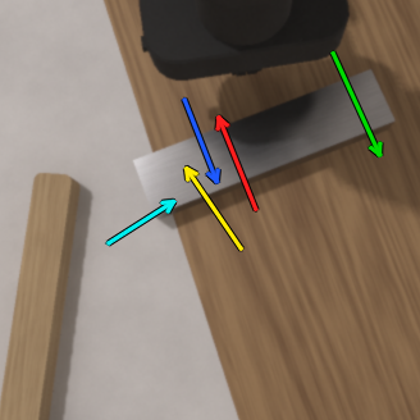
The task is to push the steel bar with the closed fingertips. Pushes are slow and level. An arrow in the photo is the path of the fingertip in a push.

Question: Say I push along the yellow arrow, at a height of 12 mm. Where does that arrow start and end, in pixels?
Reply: From [241, 248] to [186, 168]

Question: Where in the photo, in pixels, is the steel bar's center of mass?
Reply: [264, 144]

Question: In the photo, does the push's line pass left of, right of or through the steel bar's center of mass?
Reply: Left of it

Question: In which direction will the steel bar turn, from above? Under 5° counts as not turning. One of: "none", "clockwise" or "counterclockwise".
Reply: clockwise
